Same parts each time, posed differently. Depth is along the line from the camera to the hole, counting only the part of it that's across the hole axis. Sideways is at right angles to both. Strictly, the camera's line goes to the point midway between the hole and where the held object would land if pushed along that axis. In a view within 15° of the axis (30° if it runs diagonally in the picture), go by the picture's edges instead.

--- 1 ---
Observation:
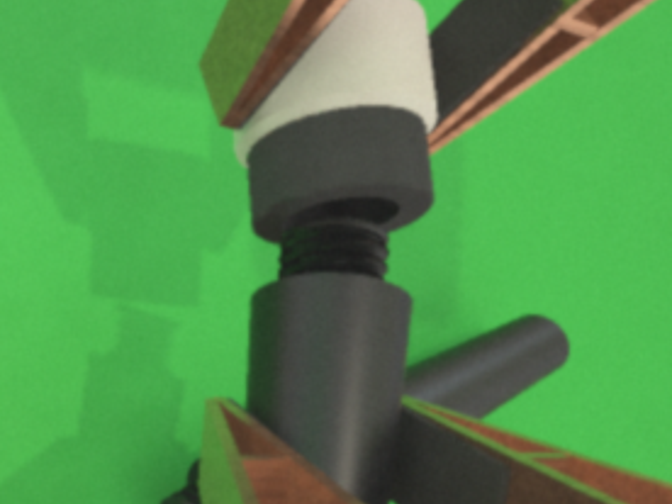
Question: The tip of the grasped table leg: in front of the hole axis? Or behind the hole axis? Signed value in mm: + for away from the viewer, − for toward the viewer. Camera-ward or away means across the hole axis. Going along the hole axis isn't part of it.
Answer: 2
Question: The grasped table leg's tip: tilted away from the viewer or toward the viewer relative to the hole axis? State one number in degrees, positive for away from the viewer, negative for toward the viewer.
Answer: 7
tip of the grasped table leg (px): [334, 237]
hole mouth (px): [340, 218]
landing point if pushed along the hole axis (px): [332, 224]

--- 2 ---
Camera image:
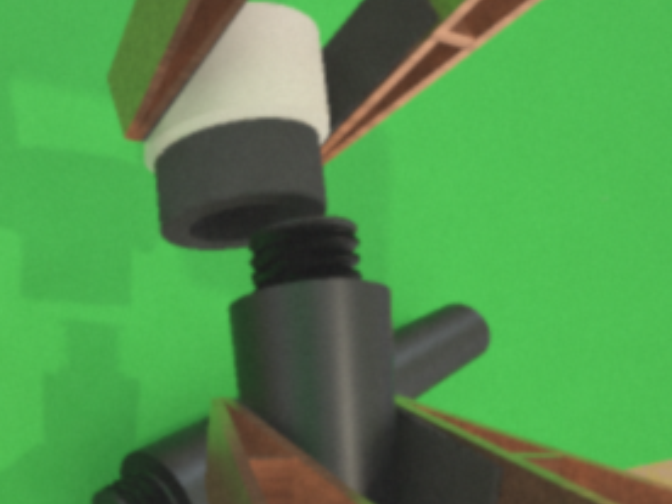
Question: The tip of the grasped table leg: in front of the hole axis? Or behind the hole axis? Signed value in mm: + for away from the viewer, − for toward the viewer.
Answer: -4
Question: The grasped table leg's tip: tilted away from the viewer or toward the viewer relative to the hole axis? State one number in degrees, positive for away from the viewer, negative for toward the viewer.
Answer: 0
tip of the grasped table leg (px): [302, 232]
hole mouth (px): [241, 224]
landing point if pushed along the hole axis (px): [299, 207]

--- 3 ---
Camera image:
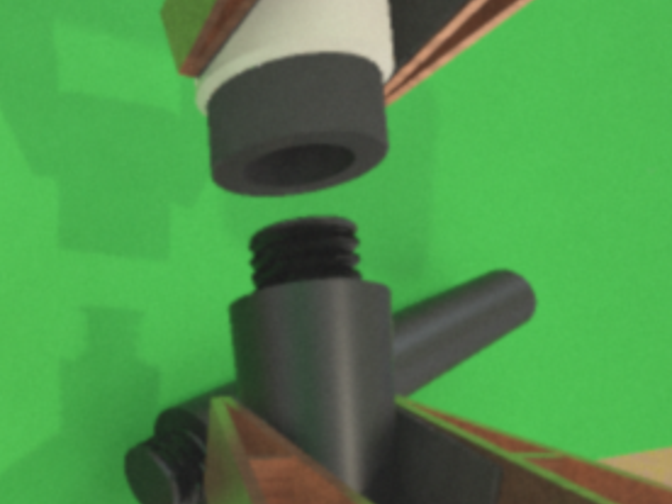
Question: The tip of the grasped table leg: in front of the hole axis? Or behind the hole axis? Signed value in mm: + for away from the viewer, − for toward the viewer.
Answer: 0
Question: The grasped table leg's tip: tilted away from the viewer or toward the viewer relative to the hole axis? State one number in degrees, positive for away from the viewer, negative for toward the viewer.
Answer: 0
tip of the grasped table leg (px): [302, 232]
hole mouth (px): [297, 166]
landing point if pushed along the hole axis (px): [297, 166]

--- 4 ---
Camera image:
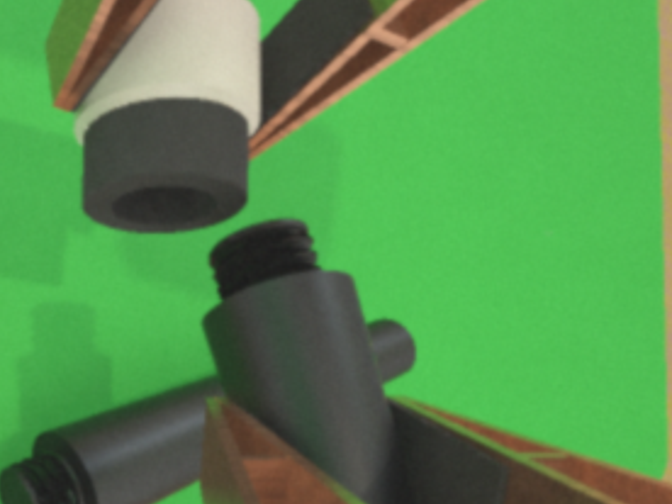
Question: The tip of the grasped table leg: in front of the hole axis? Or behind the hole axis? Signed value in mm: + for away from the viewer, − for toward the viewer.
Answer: 5
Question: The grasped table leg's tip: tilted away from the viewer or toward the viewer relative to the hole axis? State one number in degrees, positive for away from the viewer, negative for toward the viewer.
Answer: 4
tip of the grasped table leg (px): [256, 241]
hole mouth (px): [163, 206]
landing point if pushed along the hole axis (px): [256, 213]

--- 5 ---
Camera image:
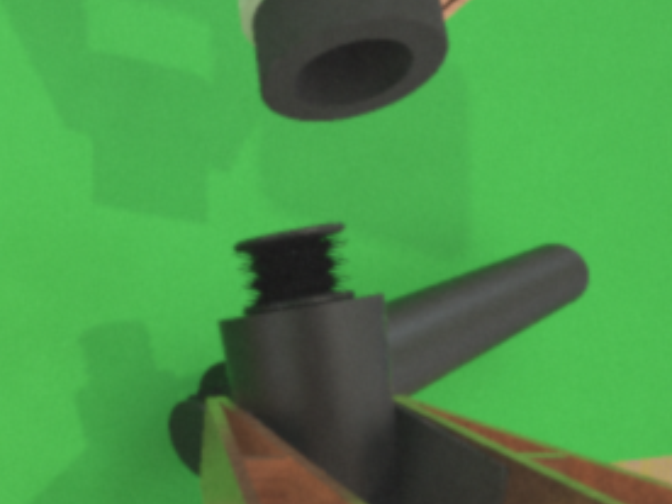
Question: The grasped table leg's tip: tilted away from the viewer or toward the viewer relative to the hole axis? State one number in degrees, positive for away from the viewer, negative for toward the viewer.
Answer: -21
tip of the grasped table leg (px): [287, 233]
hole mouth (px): [351, 74]
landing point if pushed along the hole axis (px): [269, 92]

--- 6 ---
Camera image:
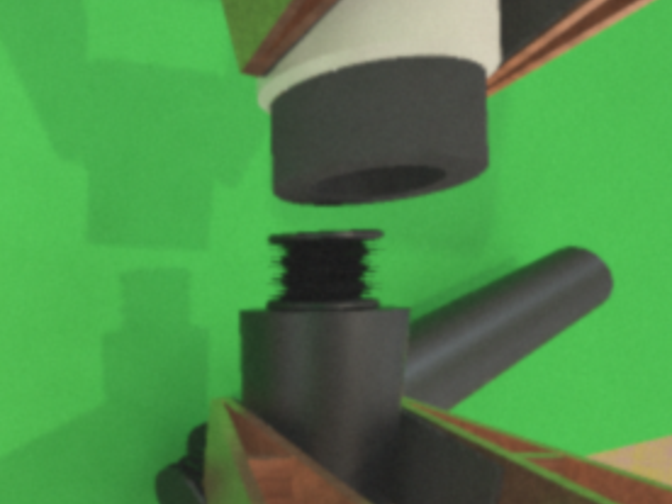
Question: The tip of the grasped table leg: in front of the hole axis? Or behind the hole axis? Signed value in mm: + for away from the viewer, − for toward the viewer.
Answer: 8
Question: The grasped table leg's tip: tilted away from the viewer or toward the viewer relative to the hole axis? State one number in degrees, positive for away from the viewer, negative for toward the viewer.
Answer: -9
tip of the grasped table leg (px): [324, 232]
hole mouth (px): [375, 183]
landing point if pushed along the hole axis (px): [323, 203]
